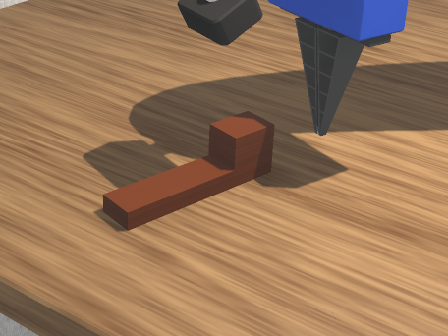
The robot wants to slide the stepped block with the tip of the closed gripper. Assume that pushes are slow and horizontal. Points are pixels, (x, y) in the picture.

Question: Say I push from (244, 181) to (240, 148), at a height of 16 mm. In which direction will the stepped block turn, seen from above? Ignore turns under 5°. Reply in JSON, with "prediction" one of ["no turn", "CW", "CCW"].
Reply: {"prediction": "CCW"}
